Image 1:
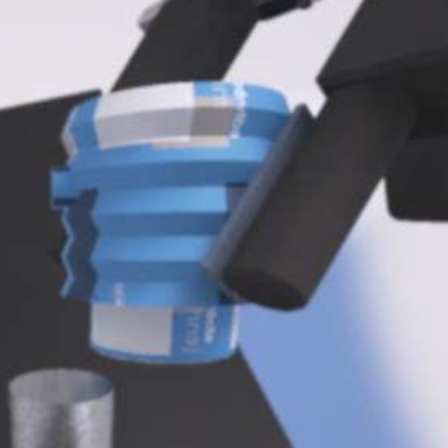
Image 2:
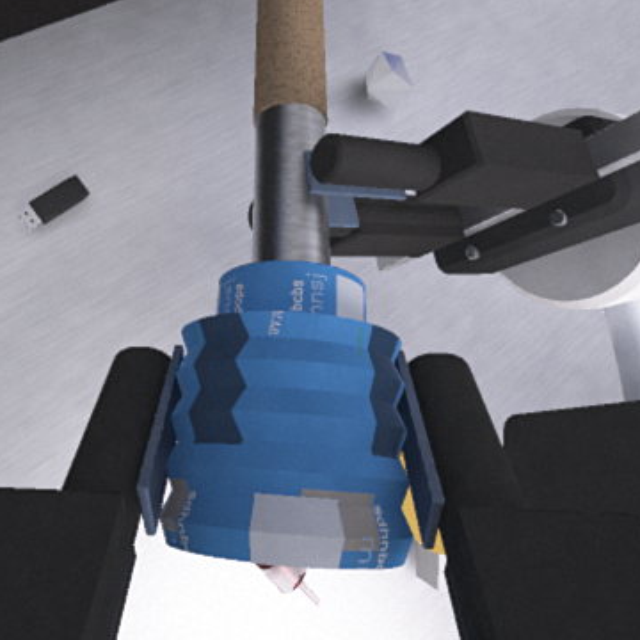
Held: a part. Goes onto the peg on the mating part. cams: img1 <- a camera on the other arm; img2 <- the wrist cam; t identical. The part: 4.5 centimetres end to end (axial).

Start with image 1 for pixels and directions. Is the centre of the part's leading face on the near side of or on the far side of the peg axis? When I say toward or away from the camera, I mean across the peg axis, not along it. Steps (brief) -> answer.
Image 1: leading end at (160, 346), peg at (60, 385)
Image 2: leading end at (291, 286), peg at (290, 298)
Let g be the gap along the axis, d the offset away from image 1's camera, and s the offset to the right in image 1
s ≈ 19.6 mm
In image 1 it looks 8.0 mm out along the axis: 0.94 g + 0.33 d - 0.04 s = 8.0
In image 2 it looks 0.1 mm across the axis (right is positive): -0.81 d + 0.58 s = 0.1
Solving: g = 4.5 mm, d = 13.9 mm
Final answer: far side
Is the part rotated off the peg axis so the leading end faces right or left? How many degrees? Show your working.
Leading end at (160, 346)
30 mm back along its center line: (167, 197)
If it were straight, that would be at (168, 196)
The difference has a component of 0.3 px right
At about 5.29 px/mm, that's 0.3 / 5.29 = 0.1 mm
Its tail end leans asin(0.1 / 30) = 0° that way
Final answer: 0°
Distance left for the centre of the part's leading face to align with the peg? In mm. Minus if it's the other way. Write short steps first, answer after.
Leading end at (160, 346), peg at (60, 385)
Gap along the axis ≈ 4.4 mm
Pushed straight on, it lands at (159, 366)
Its miss has a component of 97.7 px right
Scale that way ≈ 4.99 px/mm
Offset = 97.7 / 4.99 = 19.6 mm
Final answer: +19.6
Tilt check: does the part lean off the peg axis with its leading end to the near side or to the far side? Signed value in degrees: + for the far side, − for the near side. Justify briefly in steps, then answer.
If it were straight, the part would be seen about 75° from end-on
It's seen about 78° from end-on
Its tail end leans 78 - 75 = 3° to the far side, so its leading end points to the near side
Final answer: -3
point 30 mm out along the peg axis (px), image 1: (59, 224)
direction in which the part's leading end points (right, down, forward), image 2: [0.07, -0.89, 0.45]
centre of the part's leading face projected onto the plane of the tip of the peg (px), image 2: (291, 265)
